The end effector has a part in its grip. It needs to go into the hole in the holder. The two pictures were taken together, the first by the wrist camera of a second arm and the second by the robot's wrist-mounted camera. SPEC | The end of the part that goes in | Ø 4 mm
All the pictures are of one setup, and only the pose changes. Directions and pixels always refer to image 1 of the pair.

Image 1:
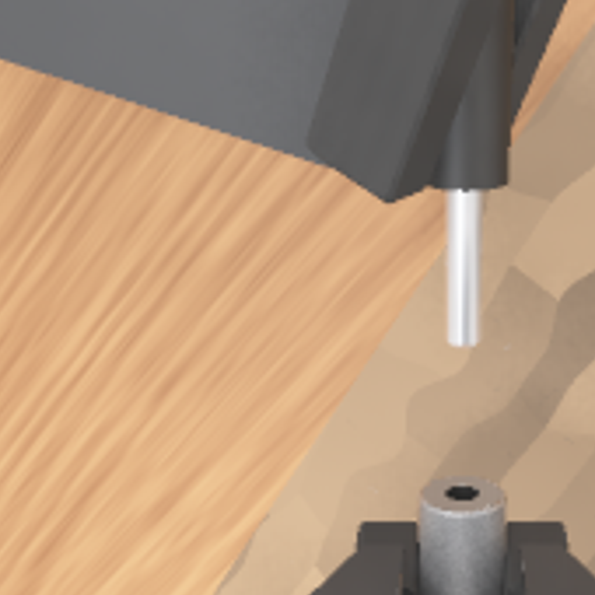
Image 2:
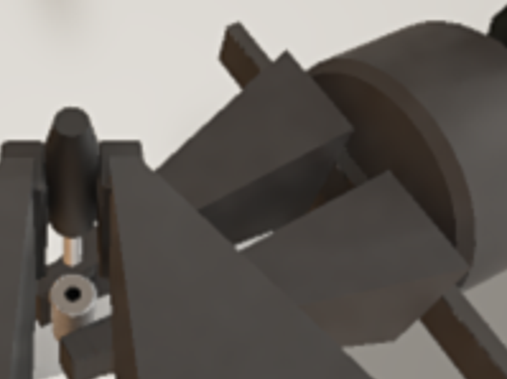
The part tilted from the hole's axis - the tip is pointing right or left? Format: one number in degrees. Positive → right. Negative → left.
0
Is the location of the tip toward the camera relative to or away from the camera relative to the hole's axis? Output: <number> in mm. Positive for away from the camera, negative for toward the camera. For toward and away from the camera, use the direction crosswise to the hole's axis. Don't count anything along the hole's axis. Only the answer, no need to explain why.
0.1
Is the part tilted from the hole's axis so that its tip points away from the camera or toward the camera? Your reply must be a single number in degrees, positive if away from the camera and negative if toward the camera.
0
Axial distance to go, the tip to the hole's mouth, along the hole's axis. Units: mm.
19.3 mm

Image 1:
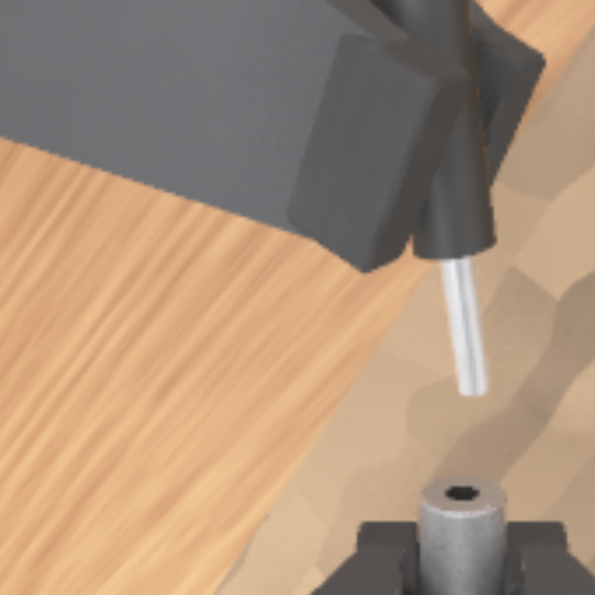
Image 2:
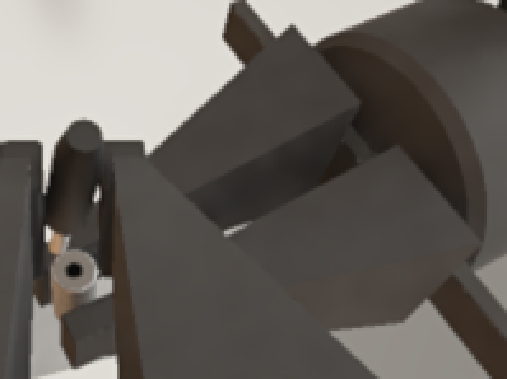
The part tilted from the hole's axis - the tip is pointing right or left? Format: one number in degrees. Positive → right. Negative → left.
8
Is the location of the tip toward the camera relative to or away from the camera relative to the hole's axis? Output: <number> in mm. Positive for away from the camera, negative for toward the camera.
3.3
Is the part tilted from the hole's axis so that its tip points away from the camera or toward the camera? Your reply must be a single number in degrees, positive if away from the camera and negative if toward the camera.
3
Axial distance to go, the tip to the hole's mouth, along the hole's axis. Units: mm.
12.2 mm

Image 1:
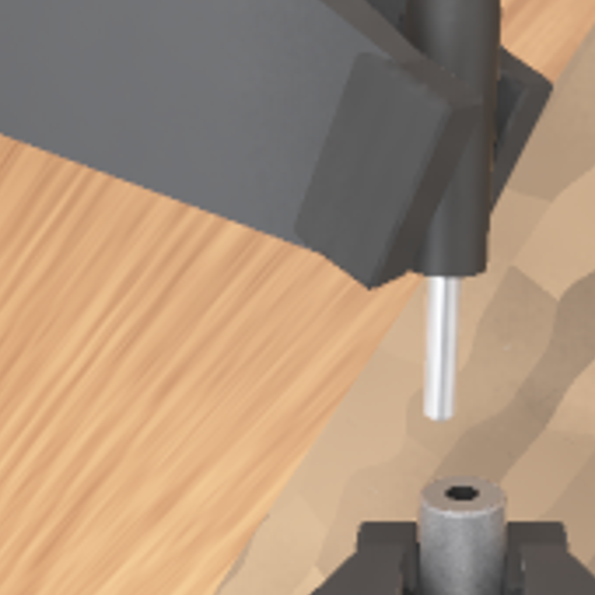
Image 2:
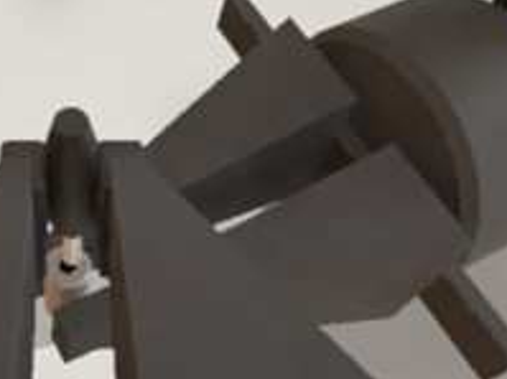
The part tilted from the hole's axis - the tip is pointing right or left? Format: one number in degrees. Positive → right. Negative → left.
-2
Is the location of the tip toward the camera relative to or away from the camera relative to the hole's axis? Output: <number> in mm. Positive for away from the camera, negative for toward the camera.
0.3
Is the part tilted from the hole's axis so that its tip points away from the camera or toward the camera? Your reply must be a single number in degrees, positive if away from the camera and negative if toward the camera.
-1
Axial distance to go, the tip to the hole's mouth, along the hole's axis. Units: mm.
10.2 mm
